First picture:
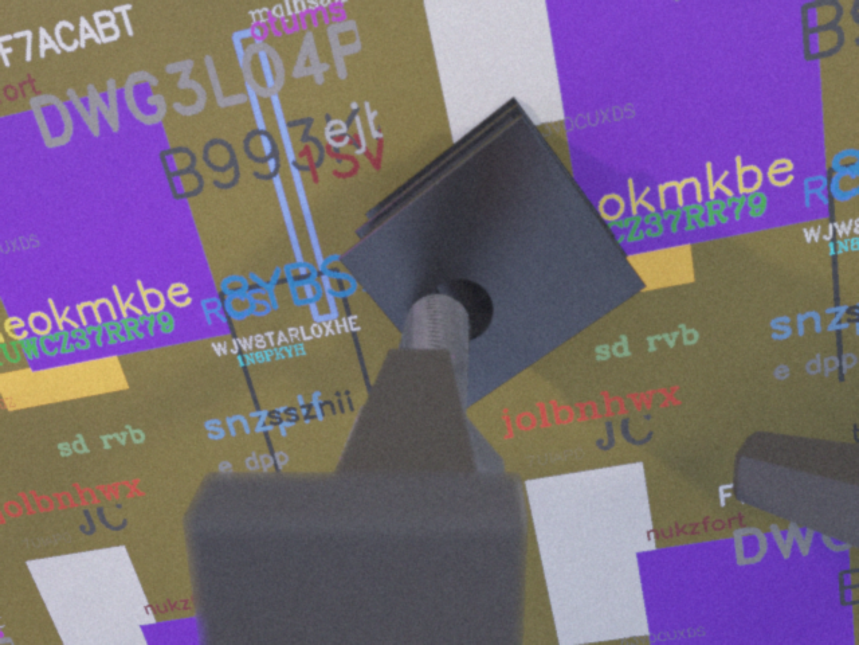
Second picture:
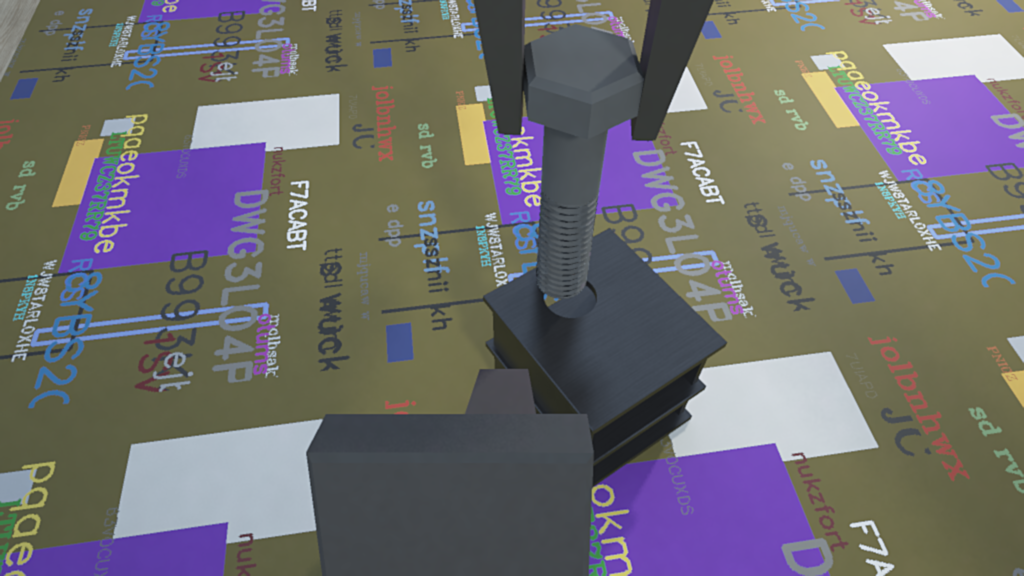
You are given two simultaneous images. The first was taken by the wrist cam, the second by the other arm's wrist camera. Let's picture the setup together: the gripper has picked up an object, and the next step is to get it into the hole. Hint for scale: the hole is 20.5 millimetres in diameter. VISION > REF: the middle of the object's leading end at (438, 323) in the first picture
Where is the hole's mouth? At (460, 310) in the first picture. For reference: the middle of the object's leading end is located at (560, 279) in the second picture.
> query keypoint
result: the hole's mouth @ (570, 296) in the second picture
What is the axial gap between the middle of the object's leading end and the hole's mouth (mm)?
1.3 mm
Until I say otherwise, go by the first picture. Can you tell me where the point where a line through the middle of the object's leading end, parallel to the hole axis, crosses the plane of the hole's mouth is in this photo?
(438, 322)
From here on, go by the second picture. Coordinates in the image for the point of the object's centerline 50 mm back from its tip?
(570, 187)
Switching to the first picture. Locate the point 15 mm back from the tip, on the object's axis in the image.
(435, 342)
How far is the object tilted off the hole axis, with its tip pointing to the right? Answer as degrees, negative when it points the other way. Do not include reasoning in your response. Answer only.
0
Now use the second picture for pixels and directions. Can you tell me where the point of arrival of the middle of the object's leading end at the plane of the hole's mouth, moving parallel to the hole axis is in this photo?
(560, 281)
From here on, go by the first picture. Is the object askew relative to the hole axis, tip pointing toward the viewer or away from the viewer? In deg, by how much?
0 deg
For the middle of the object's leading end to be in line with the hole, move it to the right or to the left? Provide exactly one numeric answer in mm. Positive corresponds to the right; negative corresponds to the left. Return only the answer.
6.2
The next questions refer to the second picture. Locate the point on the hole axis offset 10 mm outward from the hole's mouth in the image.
(572, 280)
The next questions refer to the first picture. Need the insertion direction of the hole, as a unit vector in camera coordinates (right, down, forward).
[0.06, -0.35, 0.94]
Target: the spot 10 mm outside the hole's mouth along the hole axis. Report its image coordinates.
(459, 322)
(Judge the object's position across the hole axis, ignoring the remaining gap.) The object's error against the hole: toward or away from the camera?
Away
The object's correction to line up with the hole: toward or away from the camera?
Toward
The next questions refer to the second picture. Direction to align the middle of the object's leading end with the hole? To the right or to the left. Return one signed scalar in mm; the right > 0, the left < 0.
4.3
